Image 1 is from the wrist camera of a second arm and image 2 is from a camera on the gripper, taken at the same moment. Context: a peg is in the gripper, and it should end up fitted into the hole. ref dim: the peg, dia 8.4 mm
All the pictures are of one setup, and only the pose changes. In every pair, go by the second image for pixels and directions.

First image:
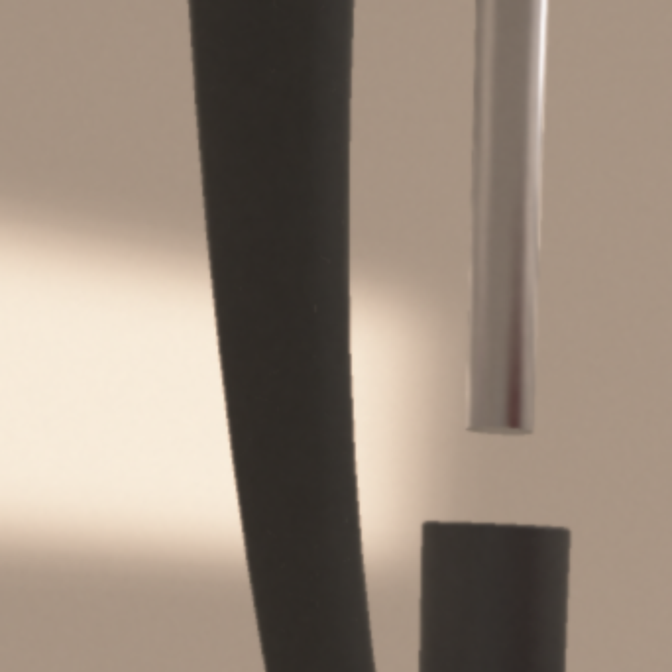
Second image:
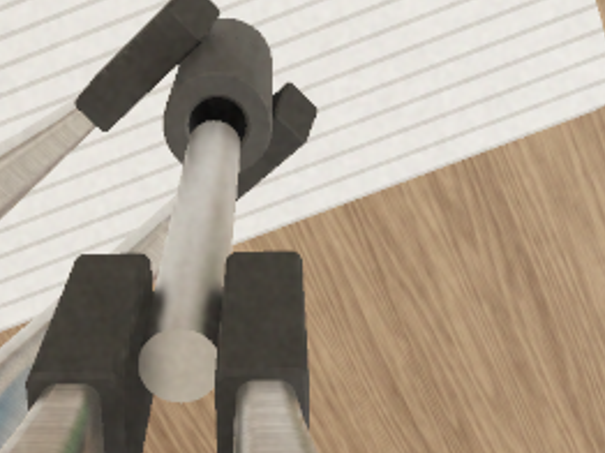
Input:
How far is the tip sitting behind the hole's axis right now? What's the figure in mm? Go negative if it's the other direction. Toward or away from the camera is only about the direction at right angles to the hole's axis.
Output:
0.0

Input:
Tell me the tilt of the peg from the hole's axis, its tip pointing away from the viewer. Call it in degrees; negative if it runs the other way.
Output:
0

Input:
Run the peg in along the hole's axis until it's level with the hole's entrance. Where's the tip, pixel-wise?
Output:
(217, 126)

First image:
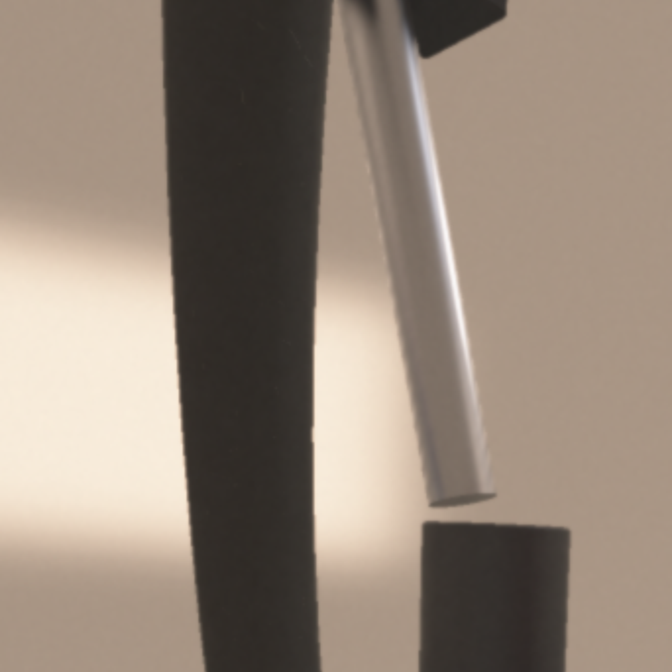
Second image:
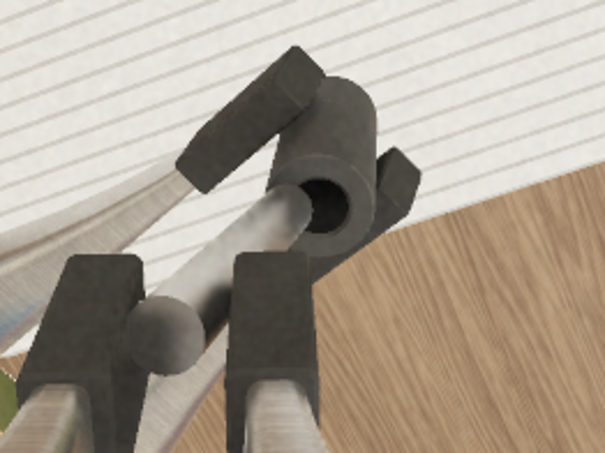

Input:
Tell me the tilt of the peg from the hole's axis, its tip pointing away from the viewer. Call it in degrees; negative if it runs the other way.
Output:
+11

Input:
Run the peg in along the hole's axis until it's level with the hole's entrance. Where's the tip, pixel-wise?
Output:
(288, 203)

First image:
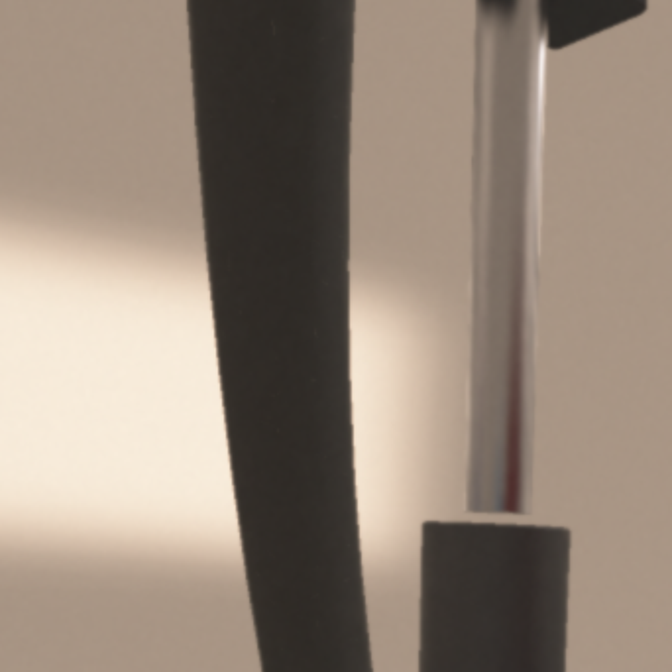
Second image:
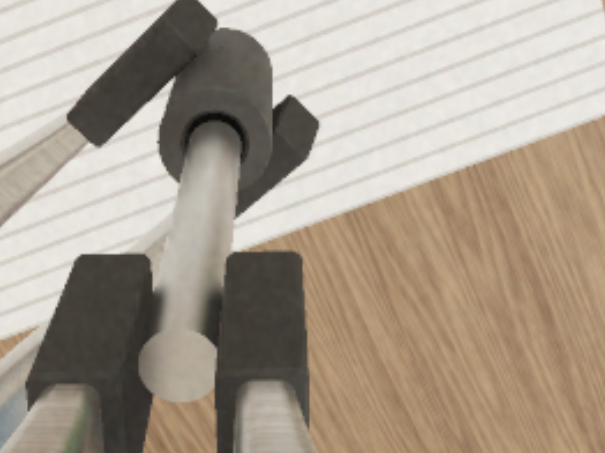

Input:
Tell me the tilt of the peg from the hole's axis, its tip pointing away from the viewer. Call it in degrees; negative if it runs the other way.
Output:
0

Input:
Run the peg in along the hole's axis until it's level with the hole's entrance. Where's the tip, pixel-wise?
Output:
(215, 143)

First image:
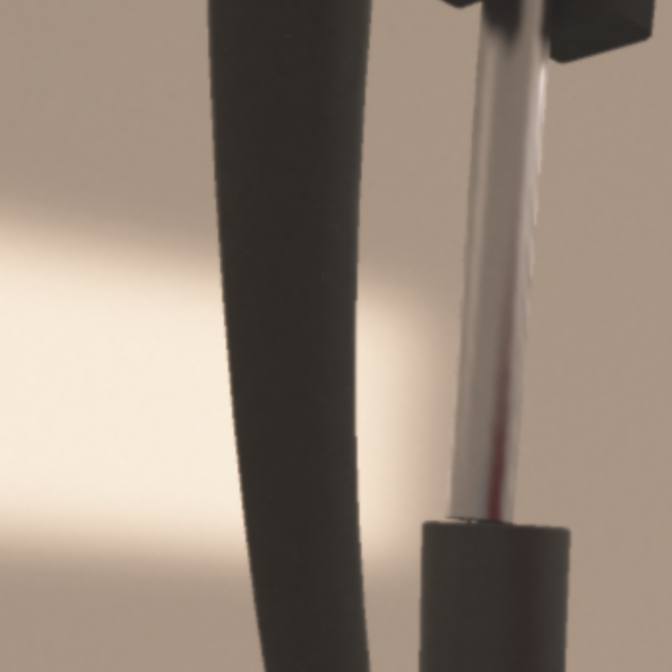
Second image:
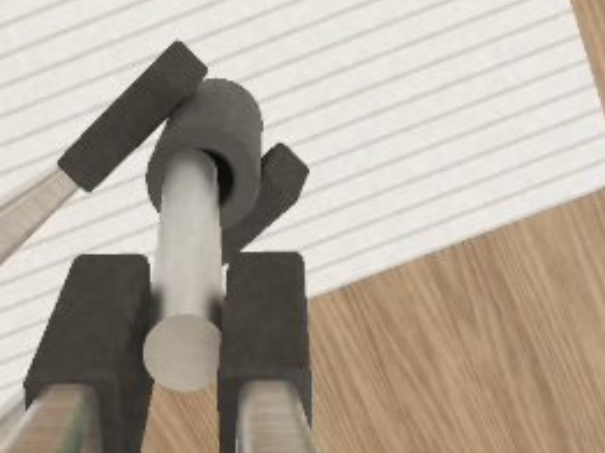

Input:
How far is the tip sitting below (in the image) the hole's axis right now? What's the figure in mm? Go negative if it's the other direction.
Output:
-1.2

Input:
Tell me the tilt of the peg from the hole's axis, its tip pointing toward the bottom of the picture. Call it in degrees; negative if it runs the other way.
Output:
0

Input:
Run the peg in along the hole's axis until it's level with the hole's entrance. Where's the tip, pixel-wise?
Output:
(191, 173)
